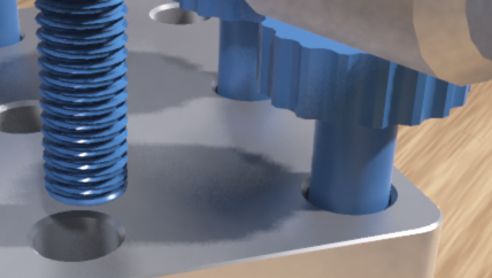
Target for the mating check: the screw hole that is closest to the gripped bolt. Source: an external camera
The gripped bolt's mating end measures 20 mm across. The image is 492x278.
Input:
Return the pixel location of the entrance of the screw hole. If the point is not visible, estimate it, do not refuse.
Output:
[76, 234]

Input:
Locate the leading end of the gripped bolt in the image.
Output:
[86, 187]

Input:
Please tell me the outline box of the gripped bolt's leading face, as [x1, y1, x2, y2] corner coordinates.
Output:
[47, 170, 124, 206]

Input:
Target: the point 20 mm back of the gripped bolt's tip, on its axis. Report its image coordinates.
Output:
[84, 108]

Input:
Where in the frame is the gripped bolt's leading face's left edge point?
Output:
[47, 188]

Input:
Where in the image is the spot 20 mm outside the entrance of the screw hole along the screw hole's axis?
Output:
[71, 159]

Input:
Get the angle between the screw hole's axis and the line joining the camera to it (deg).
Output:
58.6

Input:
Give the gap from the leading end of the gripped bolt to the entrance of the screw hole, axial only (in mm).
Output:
10.3

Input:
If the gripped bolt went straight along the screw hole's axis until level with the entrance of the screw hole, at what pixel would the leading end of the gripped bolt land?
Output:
[88, 225]

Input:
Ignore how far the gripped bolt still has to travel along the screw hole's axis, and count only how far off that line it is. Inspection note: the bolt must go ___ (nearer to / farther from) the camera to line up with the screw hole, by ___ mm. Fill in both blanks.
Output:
Nearer to, 4.1 mm

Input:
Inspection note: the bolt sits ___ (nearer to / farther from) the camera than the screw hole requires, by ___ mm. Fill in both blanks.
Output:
Farther from, 4.1 mm

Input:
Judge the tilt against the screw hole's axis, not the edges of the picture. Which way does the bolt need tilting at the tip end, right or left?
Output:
Right

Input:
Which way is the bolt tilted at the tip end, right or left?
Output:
Left

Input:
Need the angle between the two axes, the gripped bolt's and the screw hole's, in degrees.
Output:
1.8
